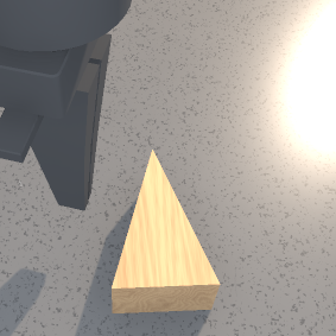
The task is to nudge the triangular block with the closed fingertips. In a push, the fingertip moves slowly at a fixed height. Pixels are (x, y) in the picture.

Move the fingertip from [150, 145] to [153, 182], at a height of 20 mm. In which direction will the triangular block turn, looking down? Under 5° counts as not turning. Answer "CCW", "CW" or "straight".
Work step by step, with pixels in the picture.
In the picture, it goes mostly down.
The center of mass is at [159, 250].
The push's line passes through the center of mass.
Pushing down, through the center of mass, slides it with almost no turn.
Answer: straight
